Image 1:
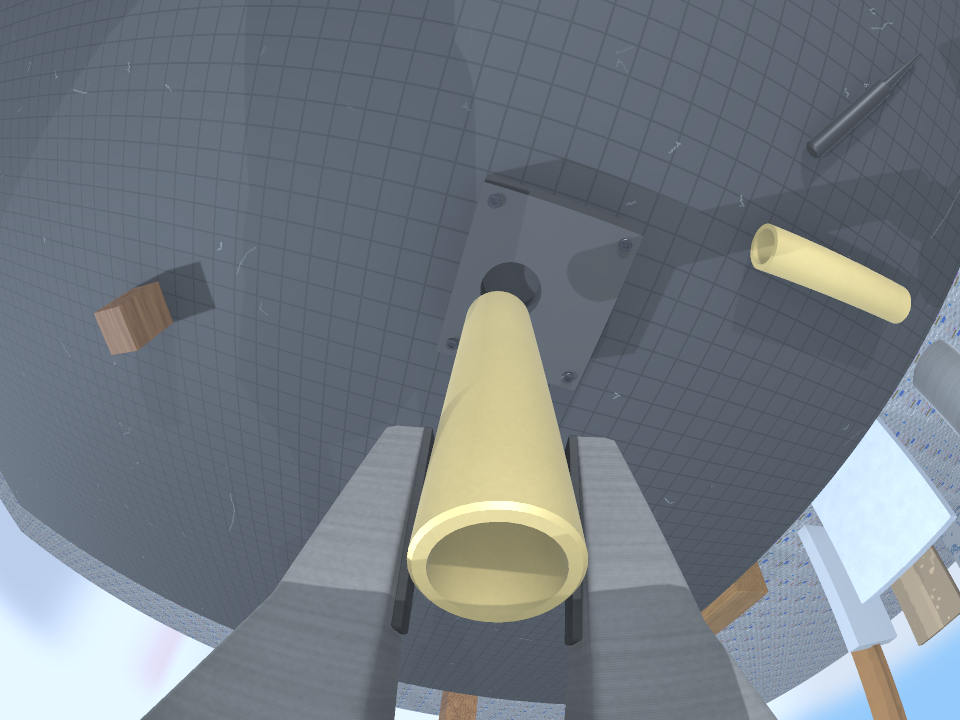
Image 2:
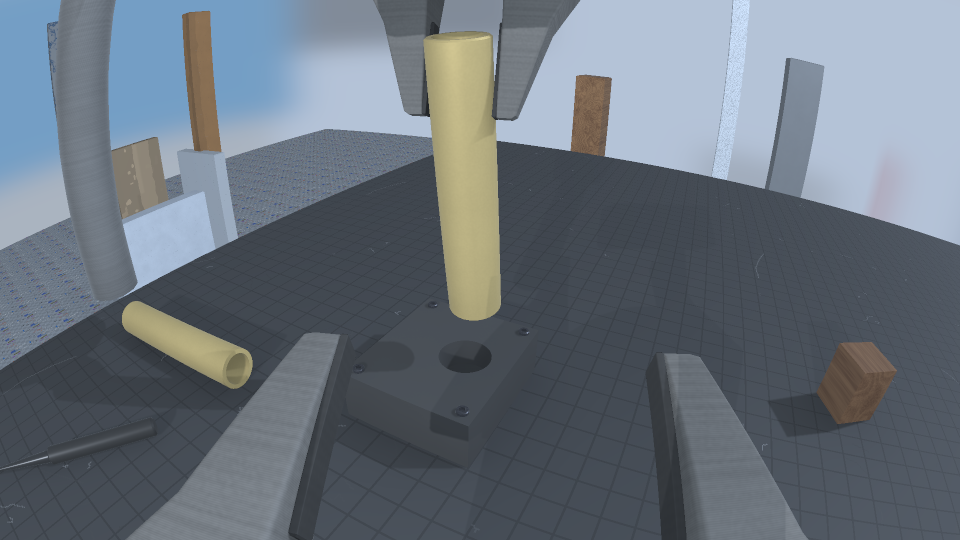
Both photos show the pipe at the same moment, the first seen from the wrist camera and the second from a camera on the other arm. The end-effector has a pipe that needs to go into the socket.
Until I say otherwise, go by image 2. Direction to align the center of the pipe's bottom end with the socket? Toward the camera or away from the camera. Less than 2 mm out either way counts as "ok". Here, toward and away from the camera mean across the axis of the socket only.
ok
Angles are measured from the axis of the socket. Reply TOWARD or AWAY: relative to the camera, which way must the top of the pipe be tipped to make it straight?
AWAY
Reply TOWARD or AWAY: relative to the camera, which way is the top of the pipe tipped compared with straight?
TOWARD
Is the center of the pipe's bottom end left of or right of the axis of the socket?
right
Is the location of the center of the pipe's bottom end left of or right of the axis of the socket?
right
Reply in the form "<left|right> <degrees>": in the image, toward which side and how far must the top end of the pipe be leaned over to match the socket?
right 4
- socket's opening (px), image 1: (510, 291)
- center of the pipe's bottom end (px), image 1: (497, 322)
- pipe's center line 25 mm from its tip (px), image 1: (498, 347)
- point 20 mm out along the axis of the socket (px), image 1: (510, 312)
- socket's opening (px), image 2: (465, 356)
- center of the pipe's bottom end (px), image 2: (475, 303)
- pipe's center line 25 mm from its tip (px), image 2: (471, 251)
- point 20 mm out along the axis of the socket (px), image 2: (465, 317)
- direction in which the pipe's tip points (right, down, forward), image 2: [0.04, 0.81, 0.59]
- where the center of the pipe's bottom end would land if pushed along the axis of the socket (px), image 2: (473, 356)
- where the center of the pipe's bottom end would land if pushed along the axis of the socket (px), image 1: (500, 292)
